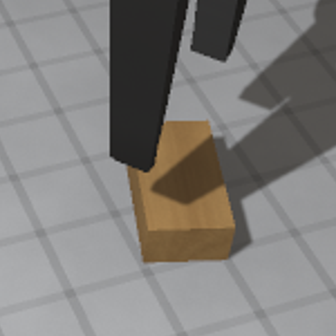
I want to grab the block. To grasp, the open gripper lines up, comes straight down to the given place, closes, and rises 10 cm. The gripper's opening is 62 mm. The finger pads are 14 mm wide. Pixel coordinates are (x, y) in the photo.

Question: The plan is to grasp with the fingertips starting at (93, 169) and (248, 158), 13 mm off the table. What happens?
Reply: It's held firmly, and lifts cleanly.
